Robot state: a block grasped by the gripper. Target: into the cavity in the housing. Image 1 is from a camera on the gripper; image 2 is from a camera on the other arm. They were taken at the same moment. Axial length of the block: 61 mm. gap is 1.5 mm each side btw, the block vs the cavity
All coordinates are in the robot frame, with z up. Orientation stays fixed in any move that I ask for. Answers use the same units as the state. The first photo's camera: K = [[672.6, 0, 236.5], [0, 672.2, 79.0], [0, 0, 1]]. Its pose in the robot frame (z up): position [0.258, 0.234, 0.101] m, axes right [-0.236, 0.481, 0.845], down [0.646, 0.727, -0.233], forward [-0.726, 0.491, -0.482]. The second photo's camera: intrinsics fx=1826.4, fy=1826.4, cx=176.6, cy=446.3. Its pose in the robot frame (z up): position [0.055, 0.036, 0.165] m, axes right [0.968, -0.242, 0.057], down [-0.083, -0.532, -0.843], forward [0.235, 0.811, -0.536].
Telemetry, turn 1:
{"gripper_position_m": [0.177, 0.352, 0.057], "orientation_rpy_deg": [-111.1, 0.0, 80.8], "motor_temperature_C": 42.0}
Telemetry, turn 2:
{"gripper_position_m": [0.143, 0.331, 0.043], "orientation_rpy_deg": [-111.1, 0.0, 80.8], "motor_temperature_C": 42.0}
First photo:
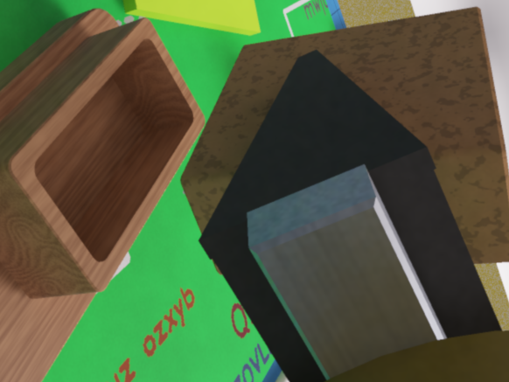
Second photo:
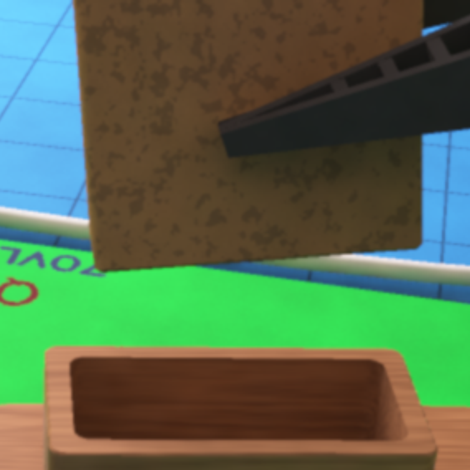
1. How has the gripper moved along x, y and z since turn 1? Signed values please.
[-0.034, -0.021, -0.014]
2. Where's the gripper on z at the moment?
0.043 m
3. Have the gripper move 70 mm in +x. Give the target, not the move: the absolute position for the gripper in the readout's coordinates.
[0.213, 0.331, 0.043]
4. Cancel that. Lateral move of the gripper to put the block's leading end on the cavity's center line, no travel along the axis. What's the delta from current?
[-0.003, -0.008, 0.000]
